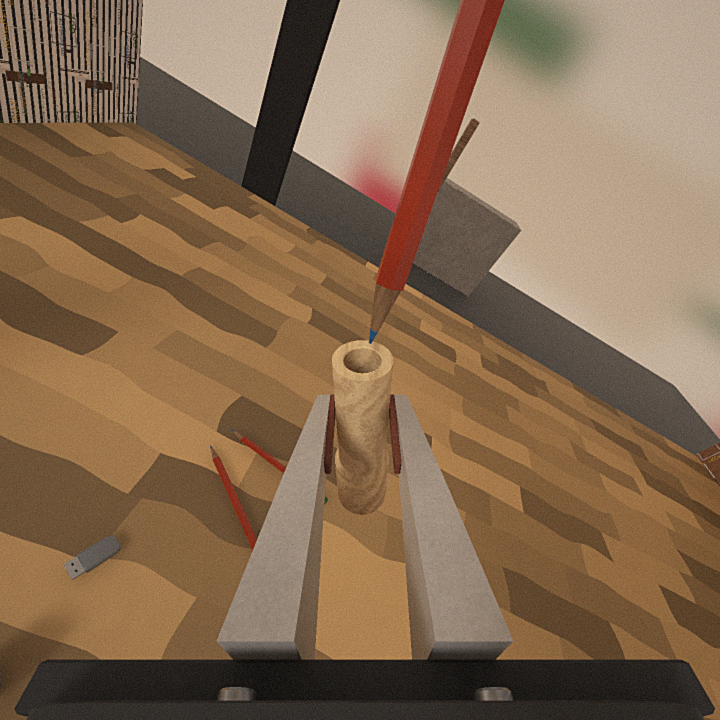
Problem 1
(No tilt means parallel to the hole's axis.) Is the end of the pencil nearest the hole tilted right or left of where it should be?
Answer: left
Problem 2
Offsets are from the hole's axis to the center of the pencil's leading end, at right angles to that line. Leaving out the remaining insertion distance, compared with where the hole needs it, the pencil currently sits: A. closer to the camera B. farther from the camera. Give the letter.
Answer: B
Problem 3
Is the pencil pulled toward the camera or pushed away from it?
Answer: pushed
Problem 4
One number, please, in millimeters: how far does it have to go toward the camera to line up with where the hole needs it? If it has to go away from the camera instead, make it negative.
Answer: +6.6 mm
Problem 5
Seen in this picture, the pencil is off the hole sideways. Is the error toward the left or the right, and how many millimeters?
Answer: Toward the right, 2.0 mm
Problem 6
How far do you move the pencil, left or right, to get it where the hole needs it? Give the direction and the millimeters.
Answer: 2.0 mm left
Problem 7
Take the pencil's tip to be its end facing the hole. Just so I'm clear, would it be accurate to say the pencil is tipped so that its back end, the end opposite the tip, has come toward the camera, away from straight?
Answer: No
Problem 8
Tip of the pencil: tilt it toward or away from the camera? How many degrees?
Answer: Away, 13°
